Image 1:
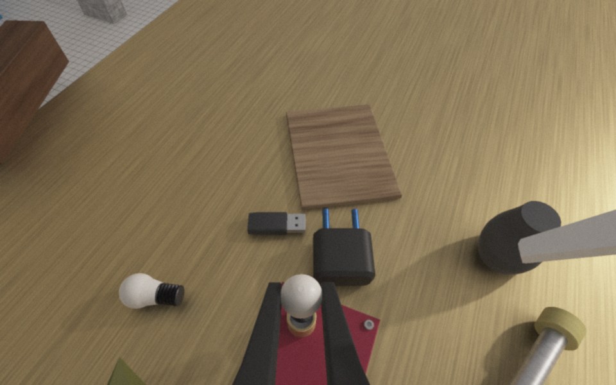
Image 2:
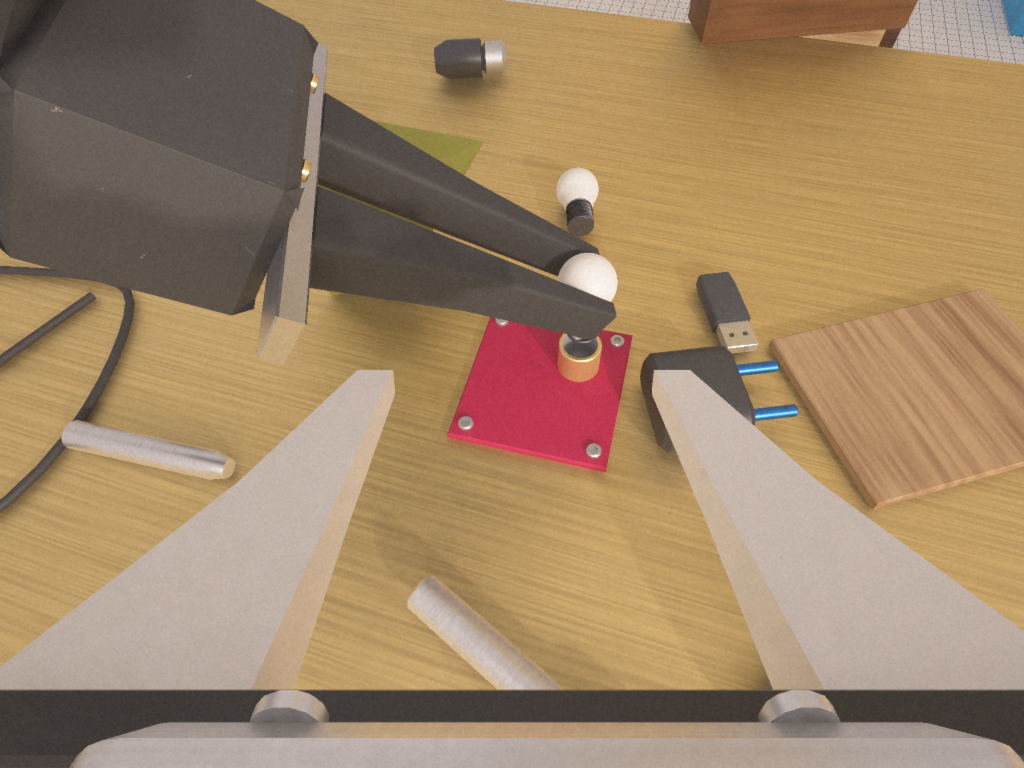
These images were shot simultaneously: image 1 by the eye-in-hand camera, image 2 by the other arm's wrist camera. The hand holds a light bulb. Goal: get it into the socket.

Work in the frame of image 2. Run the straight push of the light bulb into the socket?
Yes. It's lined up and straight, so slide it straight in.
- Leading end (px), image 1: (301, 311)
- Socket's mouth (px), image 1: (301, 316)
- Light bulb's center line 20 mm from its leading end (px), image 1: (301, 299)
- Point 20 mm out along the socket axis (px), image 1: (301, 304)
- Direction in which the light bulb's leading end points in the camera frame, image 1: [-0.01, 0.57, 0.82]
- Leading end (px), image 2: (582, 331)
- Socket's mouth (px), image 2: (580, 344)
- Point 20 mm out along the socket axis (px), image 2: (583, 307)
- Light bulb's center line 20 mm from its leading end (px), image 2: (586, 292)
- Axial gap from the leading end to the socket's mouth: 7 mm
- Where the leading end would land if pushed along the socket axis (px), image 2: (581, 344)
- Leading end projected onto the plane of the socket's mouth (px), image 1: (301, 315)
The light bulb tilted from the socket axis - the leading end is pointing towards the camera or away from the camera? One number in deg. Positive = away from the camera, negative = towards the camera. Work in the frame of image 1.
0
